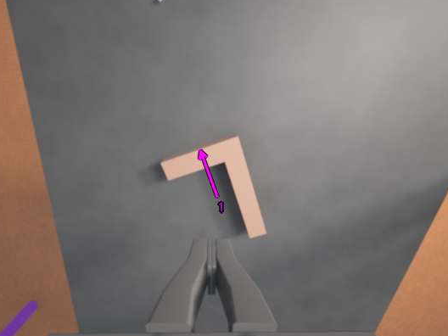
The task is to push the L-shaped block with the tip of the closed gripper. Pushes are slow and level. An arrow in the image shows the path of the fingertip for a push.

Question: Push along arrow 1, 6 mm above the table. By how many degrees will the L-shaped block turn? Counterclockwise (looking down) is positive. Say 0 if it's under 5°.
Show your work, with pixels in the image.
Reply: The push goes from (217, 196) to (200, 151).
In the image, it goes mostly up.
The center of mass is at (226, 179).
The push's line passes left of the center of mass.
Pushing up, left of the center of mass, turns it clockwise.
Answer: -15
